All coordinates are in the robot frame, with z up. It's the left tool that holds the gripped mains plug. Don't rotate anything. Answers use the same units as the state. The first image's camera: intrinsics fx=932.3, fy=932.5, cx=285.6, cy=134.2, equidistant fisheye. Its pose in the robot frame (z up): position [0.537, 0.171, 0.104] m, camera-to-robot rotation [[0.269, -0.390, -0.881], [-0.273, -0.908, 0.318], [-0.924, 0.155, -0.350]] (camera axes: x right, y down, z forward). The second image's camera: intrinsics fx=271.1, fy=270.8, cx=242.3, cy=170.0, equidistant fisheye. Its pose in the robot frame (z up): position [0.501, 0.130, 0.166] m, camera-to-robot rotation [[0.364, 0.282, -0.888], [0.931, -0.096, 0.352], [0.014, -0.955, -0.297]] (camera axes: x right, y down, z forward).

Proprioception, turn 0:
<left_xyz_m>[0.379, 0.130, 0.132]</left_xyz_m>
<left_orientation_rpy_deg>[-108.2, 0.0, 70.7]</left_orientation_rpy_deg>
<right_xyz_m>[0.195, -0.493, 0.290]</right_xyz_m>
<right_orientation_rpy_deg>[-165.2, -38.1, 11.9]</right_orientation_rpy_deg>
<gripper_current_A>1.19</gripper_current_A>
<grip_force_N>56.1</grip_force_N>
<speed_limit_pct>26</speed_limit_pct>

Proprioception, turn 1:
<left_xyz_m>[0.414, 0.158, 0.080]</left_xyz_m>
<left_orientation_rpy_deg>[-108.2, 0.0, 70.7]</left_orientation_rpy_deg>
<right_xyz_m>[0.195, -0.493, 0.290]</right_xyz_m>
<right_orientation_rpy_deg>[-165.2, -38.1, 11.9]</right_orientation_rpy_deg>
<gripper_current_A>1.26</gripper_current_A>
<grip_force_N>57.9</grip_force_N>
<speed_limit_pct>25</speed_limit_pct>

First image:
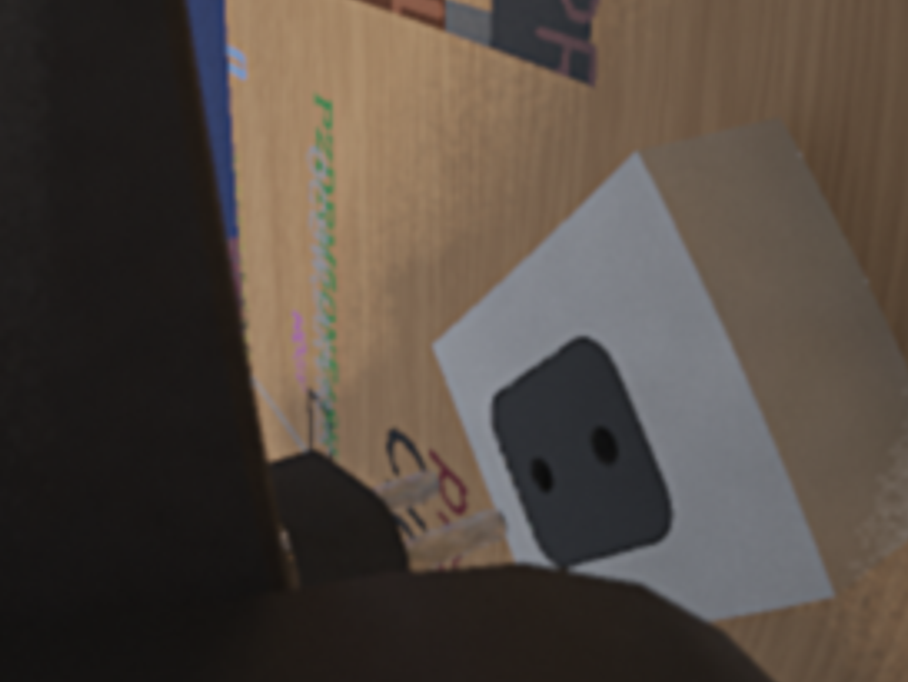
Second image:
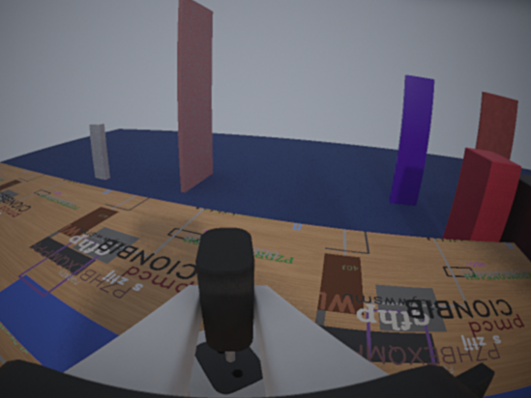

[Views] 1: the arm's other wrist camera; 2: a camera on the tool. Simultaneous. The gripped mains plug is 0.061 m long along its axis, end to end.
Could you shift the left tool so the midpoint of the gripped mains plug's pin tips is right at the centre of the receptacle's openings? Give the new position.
[0.412, 0.158, 0.061]
